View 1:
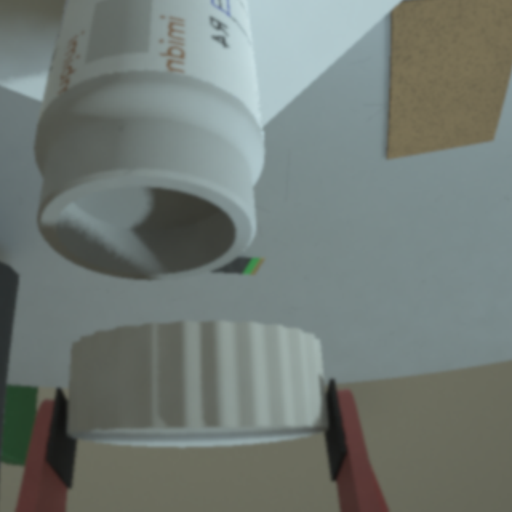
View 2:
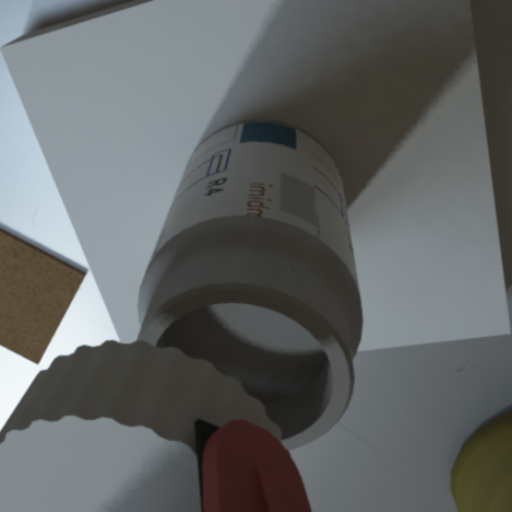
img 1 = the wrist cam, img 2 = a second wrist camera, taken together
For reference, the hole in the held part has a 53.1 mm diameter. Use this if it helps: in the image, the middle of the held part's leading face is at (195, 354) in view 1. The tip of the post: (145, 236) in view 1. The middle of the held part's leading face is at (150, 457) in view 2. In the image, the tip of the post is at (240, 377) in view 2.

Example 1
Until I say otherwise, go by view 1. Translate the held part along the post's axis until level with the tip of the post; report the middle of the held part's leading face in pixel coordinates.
(193, 258)

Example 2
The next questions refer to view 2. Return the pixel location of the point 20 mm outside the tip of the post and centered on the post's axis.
(232, 445)

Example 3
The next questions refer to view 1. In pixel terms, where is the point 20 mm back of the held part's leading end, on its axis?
(198, 438)

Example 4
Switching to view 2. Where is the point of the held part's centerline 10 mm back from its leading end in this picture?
(136, 497)

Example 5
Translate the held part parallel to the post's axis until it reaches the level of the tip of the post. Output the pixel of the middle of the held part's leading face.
(171, 371)

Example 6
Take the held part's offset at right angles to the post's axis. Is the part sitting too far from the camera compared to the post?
Yes

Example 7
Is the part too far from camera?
Yes

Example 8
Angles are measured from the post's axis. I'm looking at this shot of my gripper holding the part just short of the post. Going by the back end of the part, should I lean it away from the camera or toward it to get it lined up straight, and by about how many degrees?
Away from the camera, 2°
